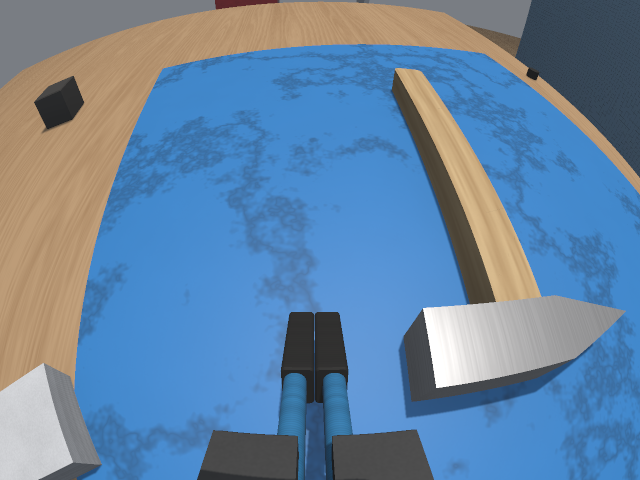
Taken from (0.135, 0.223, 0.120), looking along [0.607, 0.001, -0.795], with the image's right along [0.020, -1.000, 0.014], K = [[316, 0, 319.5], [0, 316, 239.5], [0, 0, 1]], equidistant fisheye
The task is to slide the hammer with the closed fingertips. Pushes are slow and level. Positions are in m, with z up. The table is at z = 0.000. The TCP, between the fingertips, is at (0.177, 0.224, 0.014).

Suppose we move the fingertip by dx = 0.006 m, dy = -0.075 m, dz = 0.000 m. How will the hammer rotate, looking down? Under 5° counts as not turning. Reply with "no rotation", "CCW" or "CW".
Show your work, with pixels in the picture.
The push goes from (314, 327) to (497, 308).
In the picture, it goes mostly right.
The center of mass is at (506, 312).
The push's line passes through the center of mass.
Pushing right, through the center of mass, slides it with almost no turn.
Answer: no rotation
